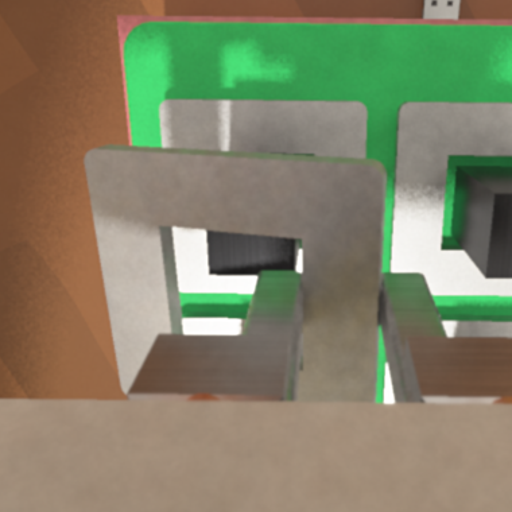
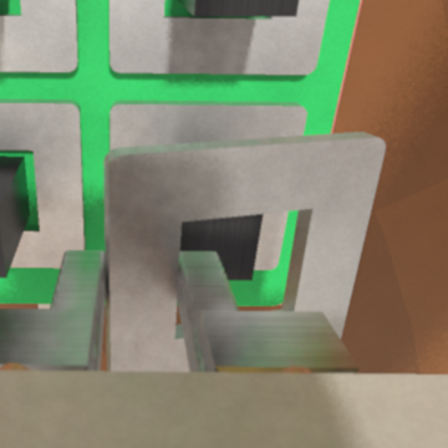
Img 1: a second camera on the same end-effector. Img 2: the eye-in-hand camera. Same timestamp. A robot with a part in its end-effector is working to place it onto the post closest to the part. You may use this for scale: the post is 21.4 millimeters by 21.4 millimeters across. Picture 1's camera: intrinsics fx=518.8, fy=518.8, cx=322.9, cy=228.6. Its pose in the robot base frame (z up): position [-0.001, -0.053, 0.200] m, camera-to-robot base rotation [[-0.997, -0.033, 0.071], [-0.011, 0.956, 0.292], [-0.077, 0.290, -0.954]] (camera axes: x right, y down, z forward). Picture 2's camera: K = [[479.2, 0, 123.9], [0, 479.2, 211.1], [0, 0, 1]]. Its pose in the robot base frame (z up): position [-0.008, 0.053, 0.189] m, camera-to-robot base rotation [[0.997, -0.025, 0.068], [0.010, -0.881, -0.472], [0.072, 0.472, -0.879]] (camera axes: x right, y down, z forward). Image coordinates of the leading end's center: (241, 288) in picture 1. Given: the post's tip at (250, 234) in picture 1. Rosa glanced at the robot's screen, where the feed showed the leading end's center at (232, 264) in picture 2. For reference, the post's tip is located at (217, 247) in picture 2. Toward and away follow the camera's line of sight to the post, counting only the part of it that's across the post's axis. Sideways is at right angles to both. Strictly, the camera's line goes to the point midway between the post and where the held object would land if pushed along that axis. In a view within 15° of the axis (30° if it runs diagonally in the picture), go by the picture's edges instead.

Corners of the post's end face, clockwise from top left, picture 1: (203, 190), (295, 191), (295, 276), (208, 275)
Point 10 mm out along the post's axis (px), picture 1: (244, 248)
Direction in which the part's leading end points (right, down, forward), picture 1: [0.23, -0.34, 0.91]
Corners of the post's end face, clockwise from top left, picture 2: (179, 211), (263, 212), (252, 280), (174, 279)
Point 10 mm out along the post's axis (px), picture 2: (224, 269)
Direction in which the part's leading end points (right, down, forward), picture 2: [-0.23, -0.40, 0.89]
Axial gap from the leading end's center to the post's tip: 17 mm
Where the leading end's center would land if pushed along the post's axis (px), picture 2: (219, 226)
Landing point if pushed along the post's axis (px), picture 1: (252, 259)
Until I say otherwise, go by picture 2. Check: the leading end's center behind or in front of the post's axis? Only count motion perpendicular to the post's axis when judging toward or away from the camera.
In front
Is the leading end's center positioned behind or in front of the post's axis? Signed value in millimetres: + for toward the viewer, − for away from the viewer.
6
